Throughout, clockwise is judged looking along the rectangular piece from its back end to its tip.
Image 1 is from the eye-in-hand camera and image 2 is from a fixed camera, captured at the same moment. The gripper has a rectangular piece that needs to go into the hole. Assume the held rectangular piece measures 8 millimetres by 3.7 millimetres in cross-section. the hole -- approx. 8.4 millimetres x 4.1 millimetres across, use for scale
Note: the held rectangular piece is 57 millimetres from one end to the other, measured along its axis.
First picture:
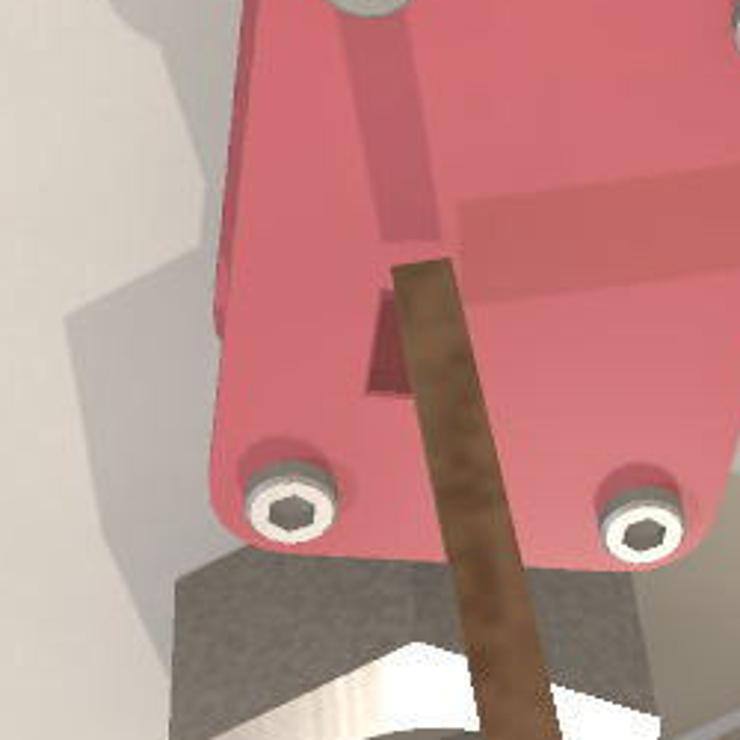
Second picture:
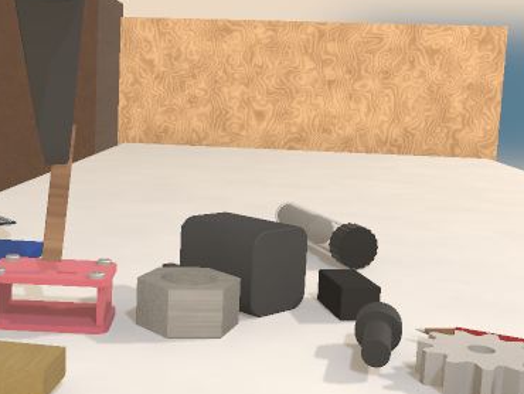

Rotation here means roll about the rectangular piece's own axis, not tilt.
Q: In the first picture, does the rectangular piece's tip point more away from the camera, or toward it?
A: Away
